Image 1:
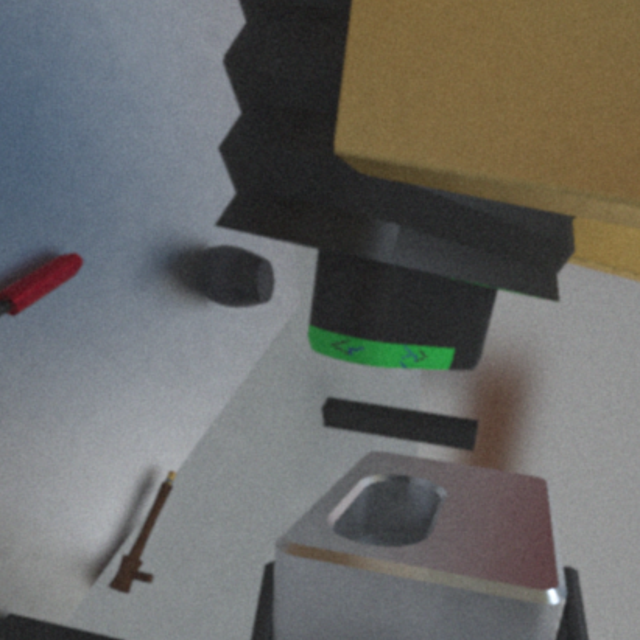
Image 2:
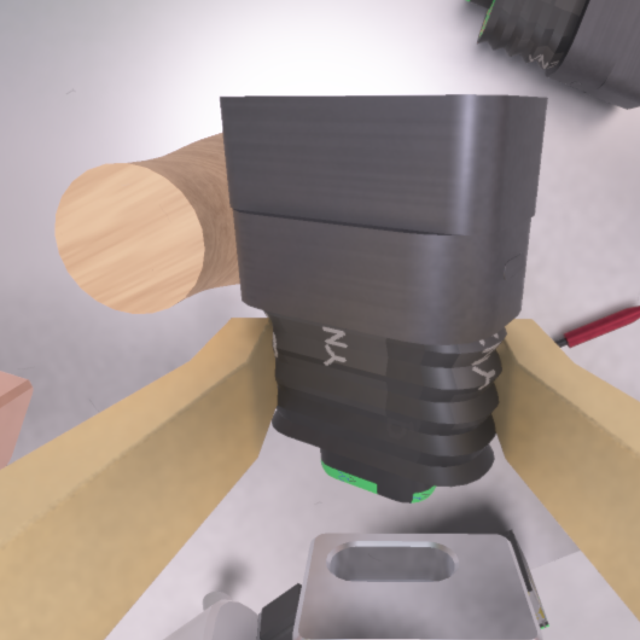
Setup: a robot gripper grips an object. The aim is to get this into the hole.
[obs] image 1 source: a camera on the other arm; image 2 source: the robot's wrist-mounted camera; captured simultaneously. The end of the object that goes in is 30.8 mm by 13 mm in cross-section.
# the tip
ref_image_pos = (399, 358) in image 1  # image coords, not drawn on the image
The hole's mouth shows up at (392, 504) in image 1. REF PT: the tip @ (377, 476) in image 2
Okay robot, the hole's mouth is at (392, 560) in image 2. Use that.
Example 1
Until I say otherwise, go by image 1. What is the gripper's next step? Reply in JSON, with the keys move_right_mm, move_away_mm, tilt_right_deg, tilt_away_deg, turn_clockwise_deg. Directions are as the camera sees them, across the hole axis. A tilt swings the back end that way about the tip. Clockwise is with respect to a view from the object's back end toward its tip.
{"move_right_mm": 1.3, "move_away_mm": 3.8, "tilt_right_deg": -5, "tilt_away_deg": 1, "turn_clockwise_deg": -31}

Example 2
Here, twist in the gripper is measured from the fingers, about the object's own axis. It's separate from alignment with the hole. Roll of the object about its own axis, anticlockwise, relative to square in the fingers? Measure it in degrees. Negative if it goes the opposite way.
-31
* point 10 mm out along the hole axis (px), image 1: (398, 447)
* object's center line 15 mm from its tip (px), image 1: (421, 245)
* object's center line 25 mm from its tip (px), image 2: (377, 384)
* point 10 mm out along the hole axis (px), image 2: (392, 527)
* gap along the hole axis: 24.1 mm
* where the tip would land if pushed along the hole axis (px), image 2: (376, 558)
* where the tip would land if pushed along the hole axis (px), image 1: (383, 512)
